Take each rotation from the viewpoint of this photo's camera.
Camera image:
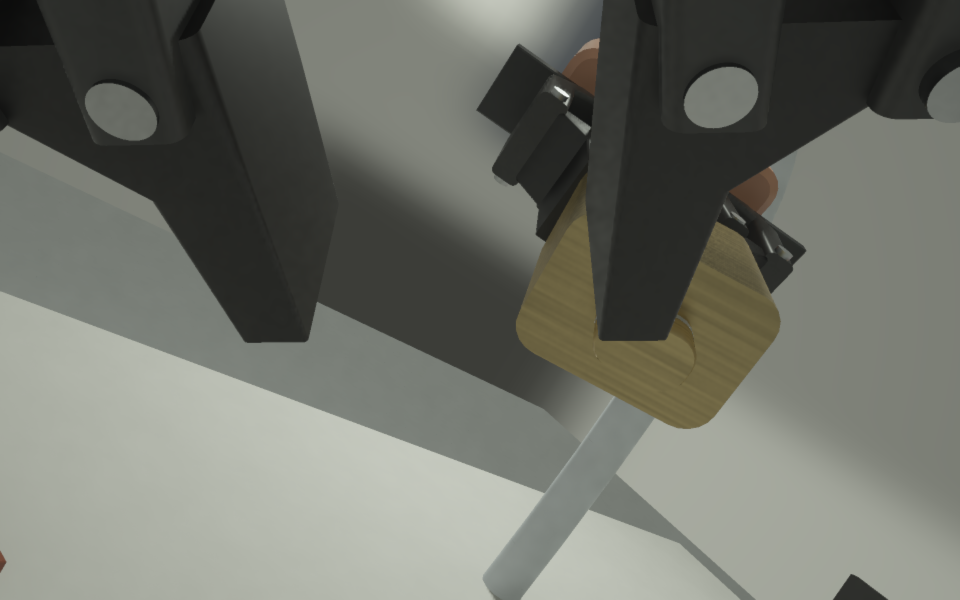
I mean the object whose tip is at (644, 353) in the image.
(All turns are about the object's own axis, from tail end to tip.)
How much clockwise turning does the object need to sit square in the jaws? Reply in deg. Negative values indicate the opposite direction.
6.9

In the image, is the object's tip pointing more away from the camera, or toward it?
toward

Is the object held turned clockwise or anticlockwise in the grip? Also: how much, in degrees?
6.9° anticlockwise
